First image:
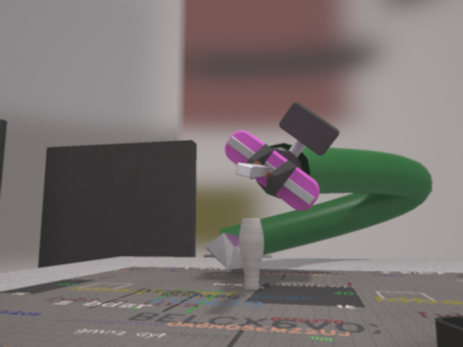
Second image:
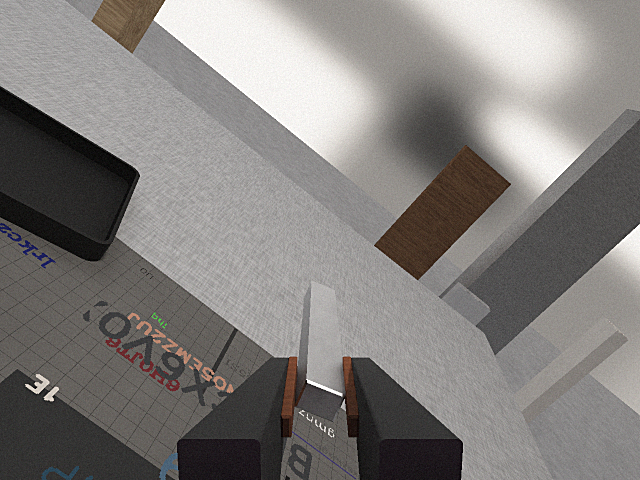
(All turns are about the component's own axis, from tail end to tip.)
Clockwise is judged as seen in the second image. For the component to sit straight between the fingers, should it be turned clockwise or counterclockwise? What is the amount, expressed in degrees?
counterclockwise, 23.3 degrees
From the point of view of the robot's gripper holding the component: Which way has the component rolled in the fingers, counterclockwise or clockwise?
clockwise
